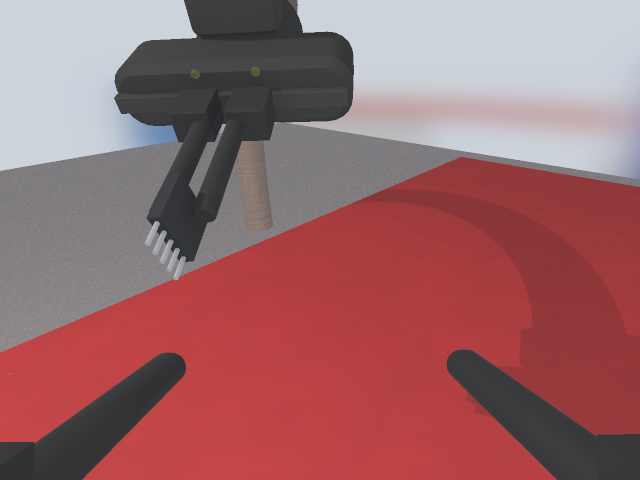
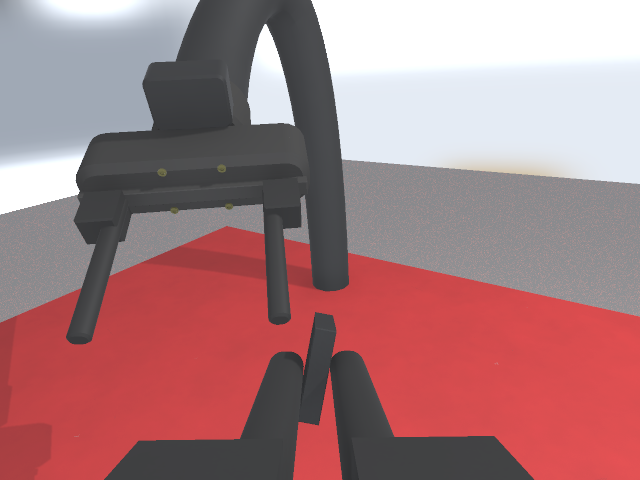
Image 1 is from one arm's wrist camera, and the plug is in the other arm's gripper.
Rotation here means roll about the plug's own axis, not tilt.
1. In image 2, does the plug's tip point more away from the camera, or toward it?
Away
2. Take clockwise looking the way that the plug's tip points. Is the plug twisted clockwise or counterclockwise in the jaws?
Clockwise
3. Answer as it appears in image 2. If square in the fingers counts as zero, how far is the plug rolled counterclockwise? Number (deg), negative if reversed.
-11
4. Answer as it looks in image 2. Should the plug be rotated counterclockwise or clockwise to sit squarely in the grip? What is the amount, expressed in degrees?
Counterclockwise, 11 deg
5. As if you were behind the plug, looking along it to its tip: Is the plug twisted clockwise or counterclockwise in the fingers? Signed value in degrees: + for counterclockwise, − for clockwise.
-11
